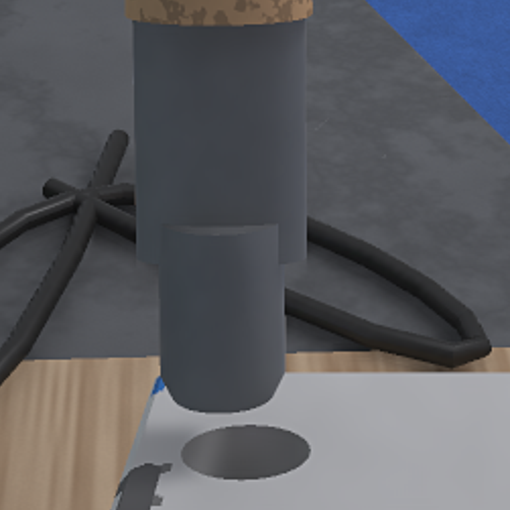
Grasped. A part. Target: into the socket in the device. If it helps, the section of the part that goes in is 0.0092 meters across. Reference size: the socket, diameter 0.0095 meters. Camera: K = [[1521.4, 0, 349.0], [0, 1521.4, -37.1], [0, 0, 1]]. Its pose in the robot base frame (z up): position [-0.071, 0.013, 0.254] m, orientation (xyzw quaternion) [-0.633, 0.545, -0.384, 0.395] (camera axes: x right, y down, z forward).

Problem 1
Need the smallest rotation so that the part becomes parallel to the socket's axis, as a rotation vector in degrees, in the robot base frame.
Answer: [0, 0, 0]

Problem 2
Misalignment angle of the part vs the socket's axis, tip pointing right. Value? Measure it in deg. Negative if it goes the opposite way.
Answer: 0.0

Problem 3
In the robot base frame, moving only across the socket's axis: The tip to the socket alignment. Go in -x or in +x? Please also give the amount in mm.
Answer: -x, 1 mm

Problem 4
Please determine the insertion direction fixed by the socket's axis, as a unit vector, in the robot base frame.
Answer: [-0.29, -0.09, -0.95]

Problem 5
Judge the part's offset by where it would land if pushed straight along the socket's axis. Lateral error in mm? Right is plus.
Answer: -2 mm

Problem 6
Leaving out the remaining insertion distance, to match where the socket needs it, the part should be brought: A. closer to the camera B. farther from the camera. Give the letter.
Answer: A

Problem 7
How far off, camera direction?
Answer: 1 mm too far from the camera.

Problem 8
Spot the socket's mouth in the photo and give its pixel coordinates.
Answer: x=245, y=451

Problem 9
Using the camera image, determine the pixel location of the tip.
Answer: x=223, y=393

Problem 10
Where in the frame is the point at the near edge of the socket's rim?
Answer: x=246, y=479

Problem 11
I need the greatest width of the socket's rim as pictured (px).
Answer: 129 px

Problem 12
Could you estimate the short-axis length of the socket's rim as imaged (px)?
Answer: 55 px

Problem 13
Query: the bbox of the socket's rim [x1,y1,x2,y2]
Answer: [180, 425, 310, 479]

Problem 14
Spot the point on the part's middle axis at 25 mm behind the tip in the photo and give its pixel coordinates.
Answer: x=219, y=57

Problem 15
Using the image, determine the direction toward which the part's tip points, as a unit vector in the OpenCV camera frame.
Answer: [0.00, 0.99, 0.11]

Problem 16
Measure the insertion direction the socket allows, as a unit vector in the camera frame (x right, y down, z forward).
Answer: [0.00, 0.99, 0.11]

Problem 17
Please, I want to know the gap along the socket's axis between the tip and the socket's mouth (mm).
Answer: 4 mm

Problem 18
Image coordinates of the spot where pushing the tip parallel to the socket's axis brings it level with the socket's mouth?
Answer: x=223, y=445

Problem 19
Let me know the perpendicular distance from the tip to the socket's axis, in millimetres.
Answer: 2 mm
